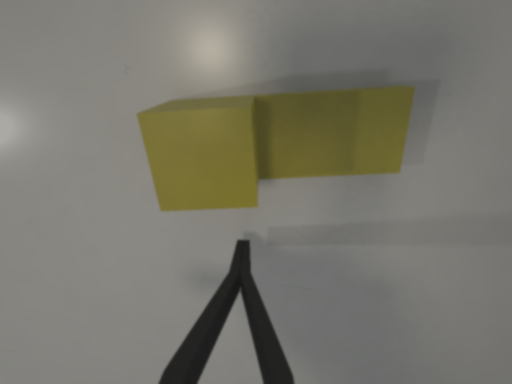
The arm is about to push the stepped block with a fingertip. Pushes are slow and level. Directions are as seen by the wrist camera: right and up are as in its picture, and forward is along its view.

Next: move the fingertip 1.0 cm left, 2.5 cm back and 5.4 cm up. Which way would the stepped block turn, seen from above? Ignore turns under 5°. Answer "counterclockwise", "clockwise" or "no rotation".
clockwise

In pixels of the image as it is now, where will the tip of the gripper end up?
(223, 163)
